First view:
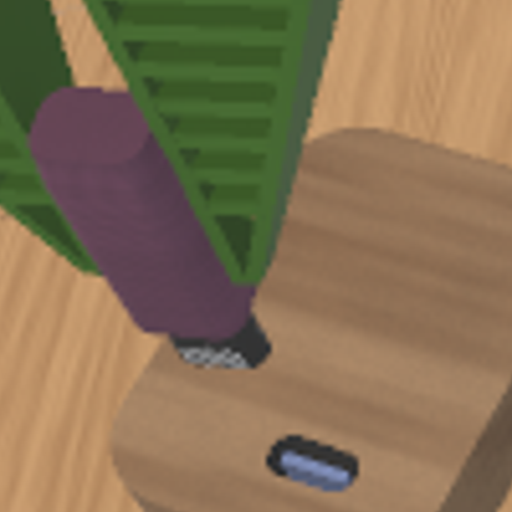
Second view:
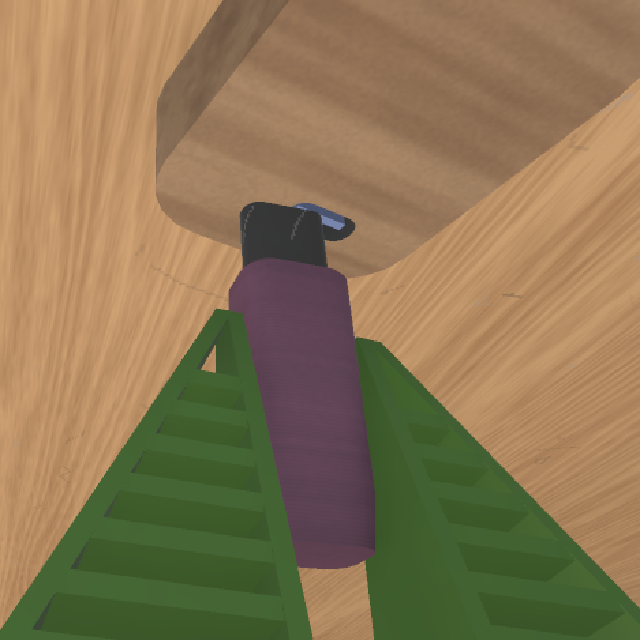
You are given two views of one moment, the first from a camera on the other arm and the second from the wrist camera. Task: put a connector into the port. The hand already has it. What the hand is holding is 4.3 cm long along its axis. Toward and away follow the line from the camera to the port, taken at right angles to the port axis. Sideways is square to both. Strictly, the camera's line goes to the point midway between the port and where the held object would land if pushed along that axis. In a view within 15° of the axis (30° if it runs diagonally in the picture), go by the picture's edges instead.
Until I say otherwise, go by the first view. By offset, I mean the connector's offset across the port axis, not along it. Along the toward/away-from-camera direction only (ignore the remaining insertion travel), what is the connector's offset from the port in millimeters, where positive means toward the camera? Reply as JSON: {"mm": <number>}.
{"mm": -13}

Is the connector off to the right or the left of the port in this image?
The left

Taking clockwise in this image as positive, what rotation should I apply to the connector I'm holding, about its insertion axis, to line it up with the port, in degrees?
+13.9°

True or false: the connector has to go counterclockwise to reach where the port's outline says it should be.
False.
